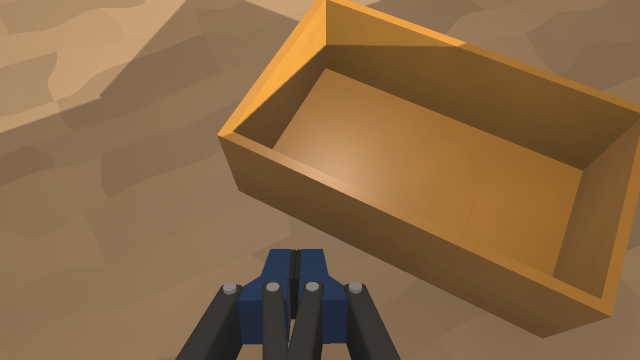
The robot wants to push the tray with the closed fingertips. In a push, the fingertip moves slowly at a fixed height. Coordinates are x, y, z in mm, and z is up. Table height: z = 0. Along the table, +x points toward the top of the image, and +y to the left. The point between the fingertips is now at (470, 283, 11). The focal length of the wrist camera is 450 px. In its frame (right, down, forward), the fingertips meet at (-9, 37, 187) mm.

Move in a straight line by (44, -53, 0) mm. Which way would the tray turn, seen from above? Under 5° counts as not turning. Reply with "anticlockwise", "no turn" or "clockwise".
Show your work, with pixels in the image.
The push goes from (297, 269) to (415, 175).
In the image, it goes mostly right.
The center of mass is at (423, 161). Projected to the push's height, it's at (420, 169).
The push's line passes through the center of mass.
Pushing right, through the center of mass, slides it with almost no turn.
Answer: no turn

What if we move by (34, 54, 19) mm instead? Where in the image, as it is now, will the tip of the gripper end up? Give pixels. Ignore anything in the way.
(166, 176)

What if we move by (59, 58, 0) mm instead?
(178, 147)

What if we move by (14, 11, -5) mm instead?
(273, 241)
